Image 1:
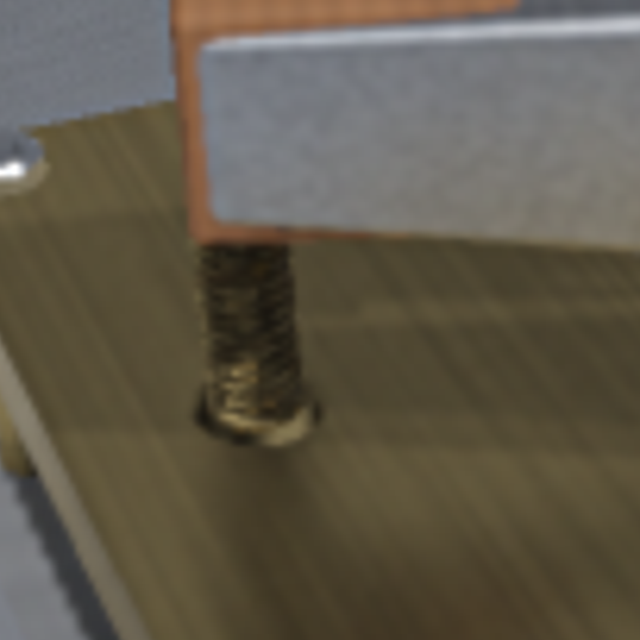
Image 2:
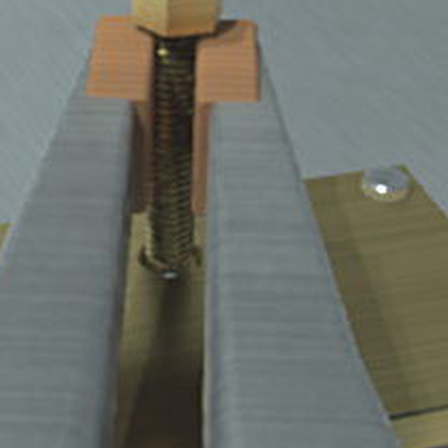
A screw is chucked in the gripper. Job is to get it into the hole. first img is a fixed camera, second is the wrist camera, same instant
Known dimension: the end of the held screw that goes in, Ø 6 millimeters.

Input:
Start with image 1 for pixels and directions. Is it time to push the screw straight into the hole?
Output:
Yes. It's lined up and straight, so guide it straight in.
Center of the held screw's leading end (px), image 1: (255, 405)
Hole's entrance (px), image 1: (257, 406)
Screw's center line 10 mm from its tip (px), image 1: (242, 262)
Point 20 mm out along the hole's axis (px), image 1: (231, 116)
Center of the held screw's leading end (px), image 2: (169, 254)
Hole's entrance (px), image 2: (170, 256)
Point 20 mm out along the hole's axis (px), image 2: (175, 115)
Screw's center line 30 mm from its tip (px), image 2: (176, 37)
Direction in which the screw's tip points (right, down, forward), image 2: [-0.04, 0.89, 0.45]
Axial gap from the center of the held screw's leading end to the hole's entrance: 0 mm
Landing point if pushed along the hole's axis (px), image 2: (169, 255)
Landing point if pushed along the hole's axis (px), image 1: (255, 407)
